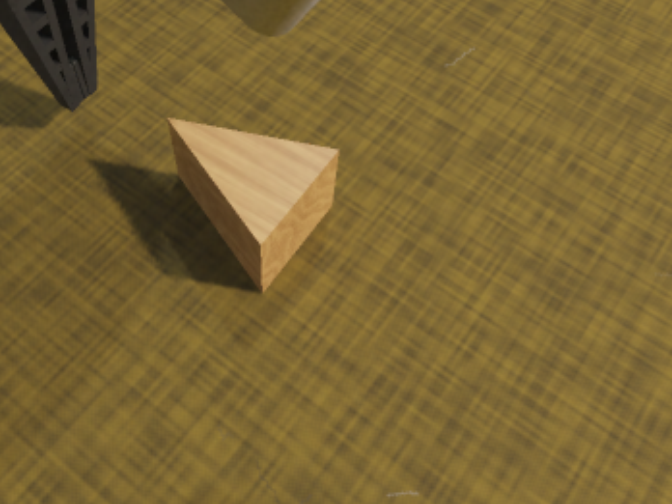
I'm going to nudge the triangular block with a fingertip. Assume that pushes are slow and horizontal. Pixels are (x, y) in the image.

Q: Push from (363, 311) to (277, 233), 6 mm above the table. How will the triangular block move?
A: It slides along with almost no turn.
